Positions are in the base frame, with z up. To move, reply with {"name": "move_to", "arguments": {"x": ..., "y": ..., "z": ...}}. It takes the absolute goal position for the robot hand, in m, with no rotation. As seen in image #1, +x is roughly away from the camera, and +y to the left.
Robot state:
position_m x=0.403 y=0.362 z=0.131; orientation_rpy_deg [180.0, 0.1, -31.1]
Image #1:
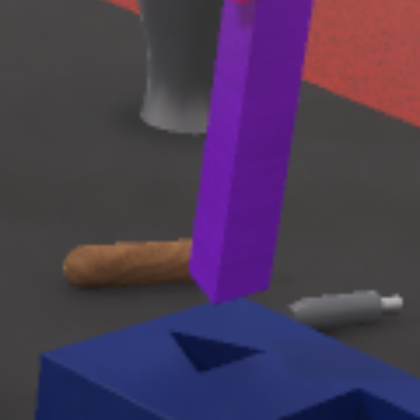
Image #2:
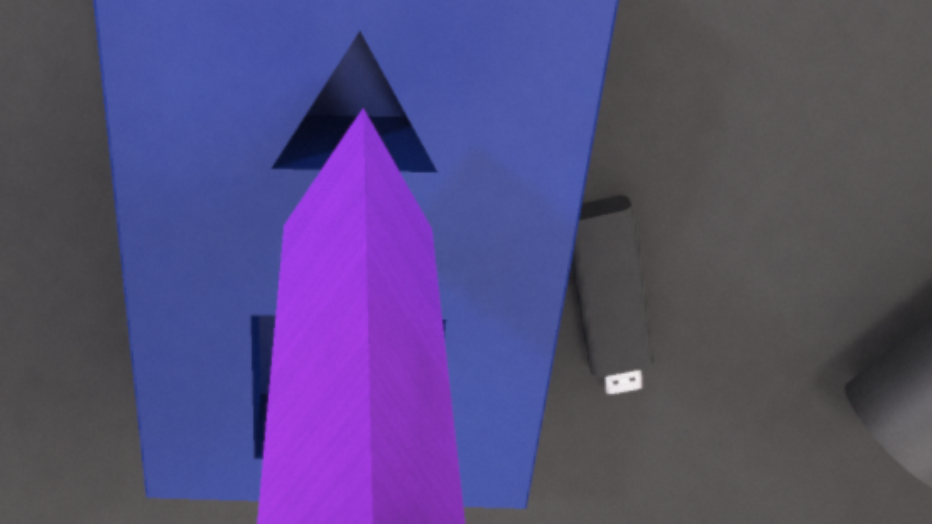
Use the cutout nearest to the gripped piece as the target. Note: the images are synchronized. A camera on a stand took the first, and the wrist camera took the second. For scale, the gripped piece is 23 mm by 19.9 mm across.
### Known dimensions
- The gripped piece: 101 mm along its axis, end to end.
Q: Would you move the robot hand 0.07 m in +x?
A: {"name": "move_to", "arguments": {"x": 0.473, "y": 0.362, "z": 0.131}}
